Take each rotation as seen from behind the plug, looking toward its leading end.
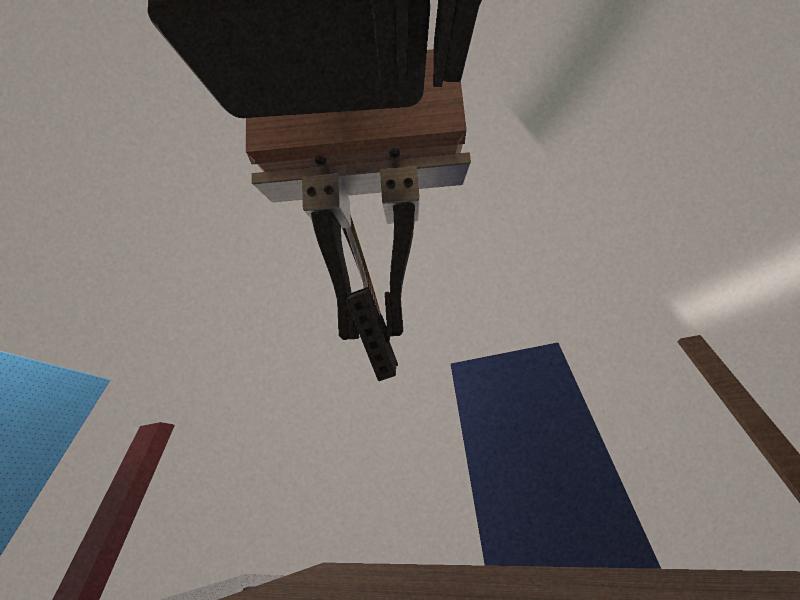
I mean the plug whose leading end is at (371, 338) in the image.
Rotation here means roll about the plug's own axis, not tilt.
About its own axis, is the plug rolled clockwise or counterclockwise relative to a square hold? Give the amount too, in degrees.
Clockwise, 15°
